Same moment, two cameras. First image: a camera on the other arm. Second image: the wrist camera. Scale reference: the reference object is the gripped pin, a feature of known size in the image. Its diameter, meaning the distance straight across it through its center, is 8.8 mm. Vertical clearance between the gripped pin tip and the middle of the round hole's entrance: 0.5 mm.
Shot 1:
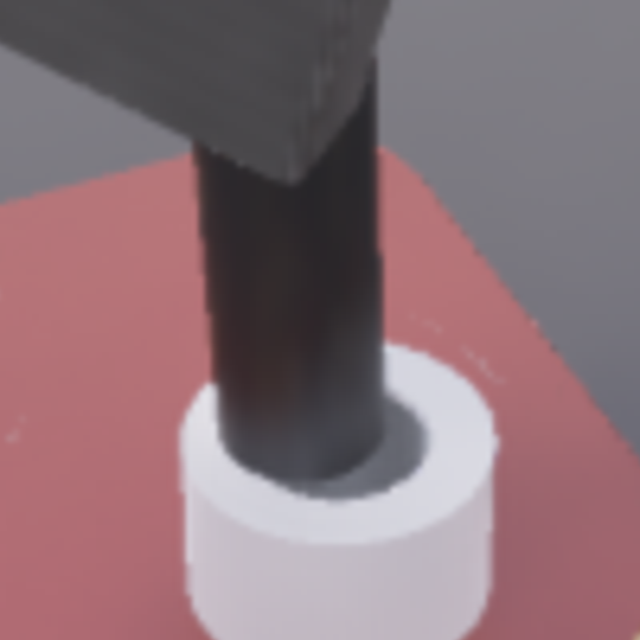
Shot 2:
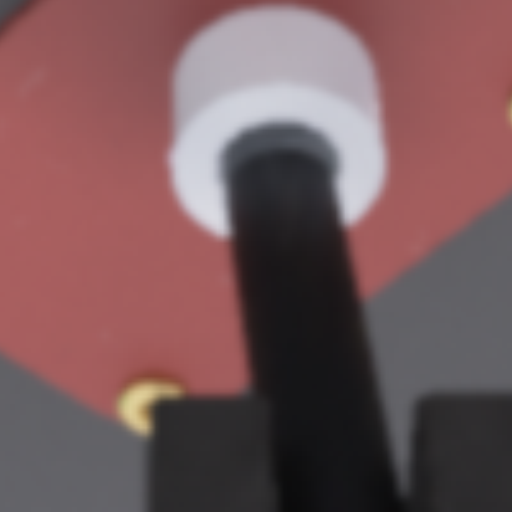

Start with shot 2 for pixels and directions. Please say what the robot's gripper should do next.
Swing the gripped pin's back end 5 deg left, pivoting on its tip. Shift the gripped pin 2.0 mm towards the camera. Then push it straight in.
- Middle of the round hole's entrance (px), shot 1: x=338, y=438
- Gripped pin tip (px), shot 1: x=302, y=422
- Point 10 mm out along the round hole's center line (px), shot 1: x=337, y=284
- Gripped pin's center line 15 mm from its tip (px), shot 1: x=288, y=200
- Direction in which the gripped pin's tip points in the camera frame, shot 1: [0.05, 0.65, 0.76]
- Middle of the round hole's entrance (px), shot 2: x=278, y=168
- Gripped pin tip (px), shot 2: x=280, y=192
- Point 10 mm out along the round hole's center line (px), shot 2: x=283, y=259
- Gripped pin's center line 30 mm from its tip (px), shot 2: x=333, y=495
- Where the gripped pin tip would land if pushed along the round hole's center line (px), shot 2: x=279, y=187
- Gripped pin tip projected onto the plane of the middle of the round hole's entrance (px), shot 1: x=302, y=430
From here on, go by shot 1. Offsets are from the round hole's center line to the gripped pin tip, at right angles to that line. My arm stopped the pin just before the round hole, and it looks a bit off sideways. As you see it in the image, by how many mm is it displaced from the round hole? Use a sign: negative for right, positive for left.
+1.8 mm
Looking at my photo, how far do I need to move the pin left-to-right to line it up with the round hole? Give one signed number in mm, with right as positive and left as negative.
+1.8 mm
